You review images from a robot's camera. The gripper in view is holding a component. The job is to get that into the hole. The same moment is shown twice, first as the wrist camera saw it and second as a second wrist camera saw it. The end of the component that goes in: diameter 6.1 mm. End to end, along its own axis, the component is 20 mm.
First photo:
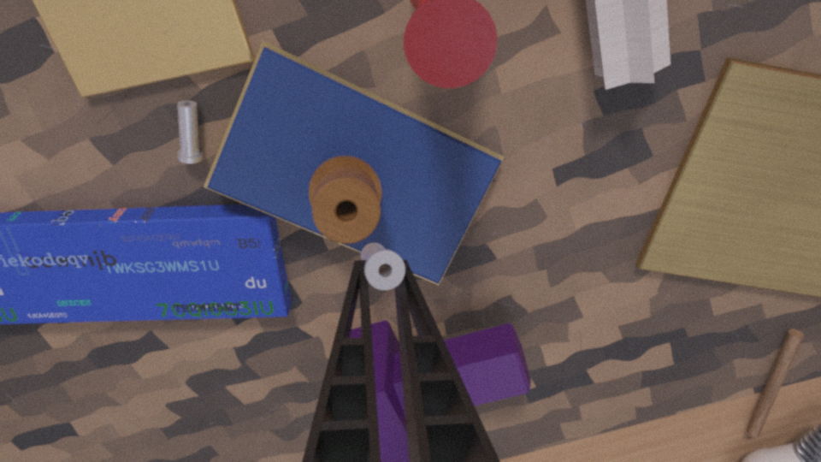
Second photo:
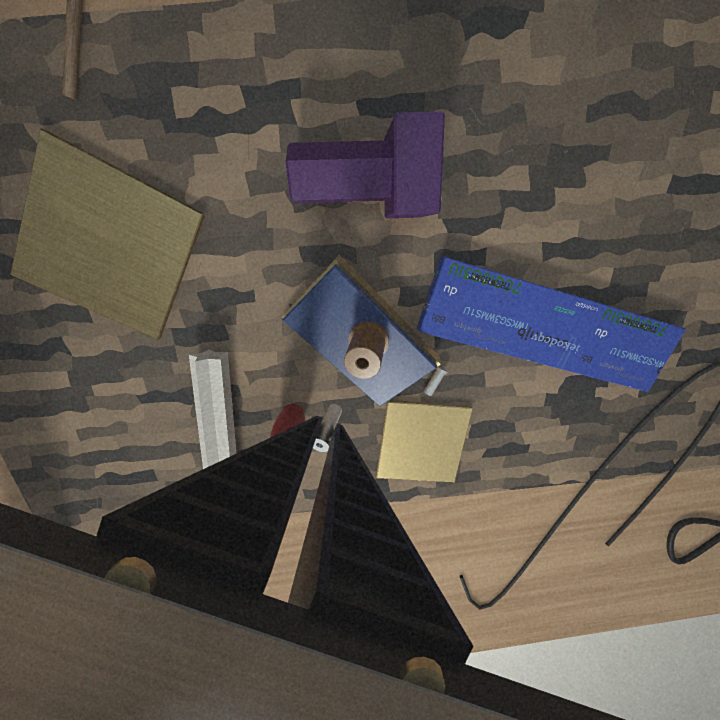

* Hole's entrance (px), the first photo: (346, 211)
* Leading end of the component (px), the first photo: (373, 255)
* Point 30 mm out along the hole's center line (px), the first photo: (348, 242)
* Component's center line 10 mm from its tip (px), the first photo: (379, 262)
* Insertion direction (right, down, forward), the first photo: [-0.11, -0.29, 0.95]
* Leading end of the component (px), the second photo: (335, 408)
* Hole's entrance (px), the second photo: (362, 363)
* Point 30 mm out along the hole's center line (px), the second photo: (352, 398)
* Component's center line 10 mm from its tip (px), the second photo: (327, 426)
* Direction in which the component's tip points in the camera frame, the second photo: [0.27, -0.62, 0.73]
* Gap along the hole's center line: 41 mm
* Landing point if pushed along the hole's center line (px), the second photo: (352, 359)
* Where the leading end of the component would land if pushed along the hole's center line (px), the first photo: (365, 211)
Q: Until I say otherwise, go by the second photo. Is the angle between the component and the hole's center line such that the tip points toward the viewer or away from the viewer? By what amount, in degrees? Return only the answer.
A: 9° toward
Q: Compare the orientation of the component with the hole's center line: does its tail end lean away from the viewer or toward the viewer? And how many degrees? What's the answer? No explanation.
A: 9° away
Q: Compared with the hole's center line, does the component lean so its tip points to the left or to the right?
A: Right
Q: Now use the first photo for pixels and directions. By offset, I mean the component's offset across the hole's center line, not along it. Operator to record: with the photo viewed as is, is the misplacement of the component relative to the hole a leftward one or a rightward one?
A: Rightward
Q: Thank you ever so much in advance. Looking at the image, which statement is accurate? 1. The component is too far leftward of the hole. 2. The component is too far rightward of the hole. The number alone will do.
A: 2
